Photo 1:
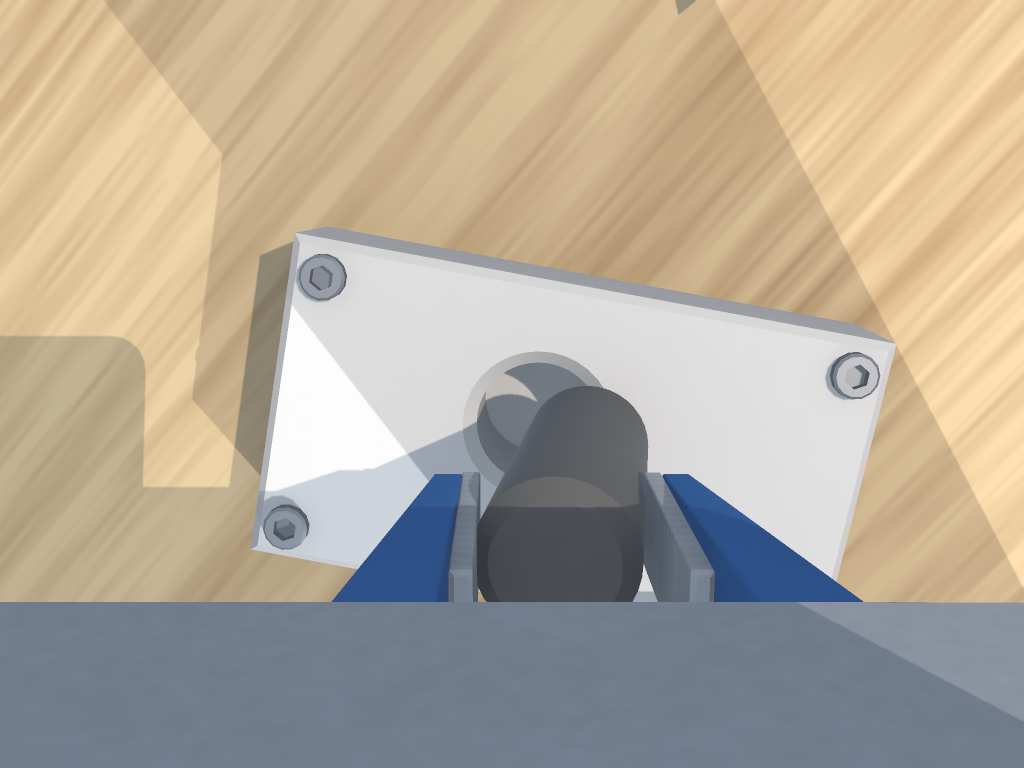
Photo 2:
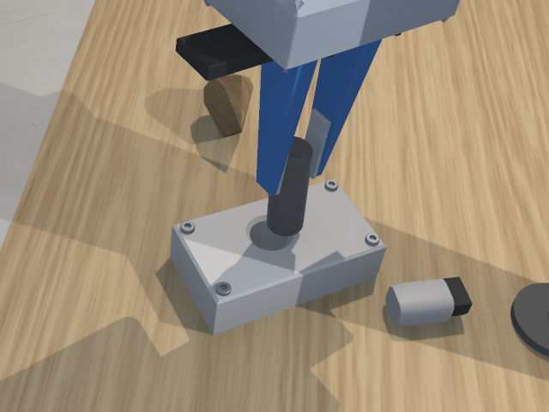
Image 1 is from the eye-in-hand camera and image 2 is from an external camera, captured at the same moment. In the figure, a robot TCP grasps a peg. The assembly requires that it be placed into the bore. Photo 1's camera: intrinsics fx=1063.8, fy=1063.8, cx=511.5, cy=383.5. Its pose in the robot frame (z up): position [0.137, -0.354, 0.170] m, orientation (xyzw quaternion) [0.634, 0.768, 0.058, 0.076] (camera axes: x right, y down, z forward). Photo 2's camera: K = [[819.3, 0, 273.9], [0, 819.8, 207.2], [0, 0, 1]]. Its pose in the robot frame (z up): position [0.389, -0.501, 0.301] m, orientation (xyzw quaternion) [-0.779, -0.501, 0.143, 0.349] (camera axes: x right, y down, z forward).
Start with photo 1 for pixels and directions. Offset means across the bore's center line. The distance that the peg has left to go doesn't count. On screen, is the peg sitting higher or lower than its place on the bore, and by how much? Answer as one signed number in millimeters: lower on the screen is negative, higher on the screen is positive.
-2 mm
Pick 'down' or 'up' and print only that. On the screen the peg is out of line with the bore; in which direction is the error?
down
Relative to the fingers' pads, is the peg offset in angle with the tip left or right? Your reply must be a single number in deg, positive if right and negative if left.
8.2
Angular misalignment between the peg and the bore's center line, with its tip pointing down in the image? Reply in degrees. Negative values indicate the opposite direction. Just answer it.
-0.2
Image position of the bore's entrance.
(538, 426)
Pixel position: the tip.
(588, 441)
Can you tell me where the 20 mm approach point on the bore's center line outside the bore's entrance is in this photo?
(535, 460)
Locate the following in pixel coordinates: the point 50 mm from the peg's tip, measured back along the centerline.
(556, 559)
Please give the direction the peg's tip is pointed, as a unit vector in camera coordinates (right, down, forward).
[0.13, -0.19, 0.97]
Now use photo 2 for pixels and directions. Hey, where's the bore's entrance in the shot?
(269, 232)
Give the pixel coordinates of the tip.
(284, 224)
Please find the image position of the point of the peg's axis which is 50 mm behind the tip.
(292, 151)
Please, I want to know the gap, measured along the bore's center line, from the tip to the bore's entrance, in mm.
3 mm
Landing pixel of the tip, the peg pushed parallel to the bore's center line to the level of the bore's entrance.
(283, 228)
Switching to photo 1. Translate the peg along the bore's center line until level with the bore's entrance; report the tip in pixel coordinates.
(587, 437)
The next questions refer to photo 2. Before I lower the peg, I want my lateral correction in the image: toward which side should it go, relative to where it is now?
The left.
